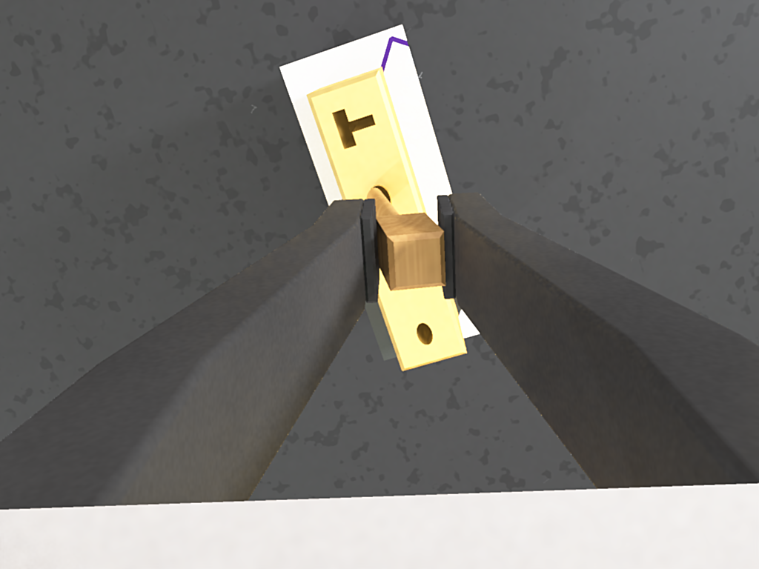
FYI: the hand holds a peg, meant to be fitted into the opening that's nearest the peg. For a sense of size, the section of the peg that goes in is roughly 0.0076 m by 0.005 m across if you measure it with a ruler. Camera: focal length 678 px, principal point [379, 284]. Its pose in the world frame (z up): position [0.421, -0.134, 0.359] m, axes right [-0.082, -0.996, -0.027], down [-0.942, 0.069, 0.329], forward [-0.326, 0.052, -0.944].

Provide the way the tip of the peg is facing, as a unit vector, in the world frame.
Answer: [-0.03, 0.15, -0.99]

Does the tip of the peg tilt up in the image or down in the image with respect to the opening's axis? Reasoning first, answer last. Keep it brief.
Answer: Tip at [375, 201]
50 mm back along its center line: [403, 242]
If it were straight, that would be at [367, 252]
The difference has a component of 9.8 px up in the image
At about 4.62 px/mm, that's 9.8 / 4.62 = 2.1 mm
Its back end leans asin(2.1 / 50) = 2° that way, so its tip points down in the image
So: Down

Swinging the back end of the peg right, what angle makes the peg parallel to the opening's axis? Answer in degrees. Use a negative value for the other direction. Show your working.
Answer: Tip at [375, 201]
50 mm back along its center line: [403, 242]
If it were straight, that would be at [367, 252]
The difference has a component of 36.1 px right
At about 4.8 px/mm, that's 36.1 / 4.8 = 7.5 mm
Its back end leans asin(7.5 / 50) = 9° that way, so its tip points left
So: -9

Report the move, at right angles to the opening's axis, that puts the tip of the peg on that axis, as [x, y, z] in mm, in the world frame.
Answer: [-0.4, -1.3, 0.0]

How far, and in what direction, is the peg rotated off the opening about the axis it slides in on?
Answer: 15 degrees clockwise

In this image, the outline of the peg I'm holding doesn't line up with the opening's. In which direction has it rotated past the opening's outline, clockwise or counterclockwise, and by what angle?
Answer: Clockwise, 15°.

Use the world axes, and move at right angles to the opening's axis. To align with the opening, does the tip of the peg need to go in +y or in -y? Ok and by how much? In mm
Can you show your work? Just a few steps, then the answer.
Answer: Move right ≈ 1.4 mm, along [-0.08, -1.00, 0.00]
Move down in the image ≈ 0.3 mm, along [-1.00, 0.08, 0.00]
y: 1.4 × -1.0 + 0.3 × 0.08 = -1.4 mm
So: -y, 1.4 mm
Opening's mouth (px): [380, 199]
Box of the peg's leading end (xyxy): [366, 187, 384, 214]
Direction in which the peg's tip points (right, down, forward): [-0.12, -0.29, 0.95]
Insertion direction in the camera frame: [0.03, -0.33, 0.94]

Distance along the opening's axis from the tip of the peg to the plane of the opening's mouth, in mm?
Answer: Can't tell exactly when looking along the axis: probably 0 to 7 mm. A look from the side would settle it.
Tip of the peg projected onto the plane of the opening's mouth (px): [375, 198]
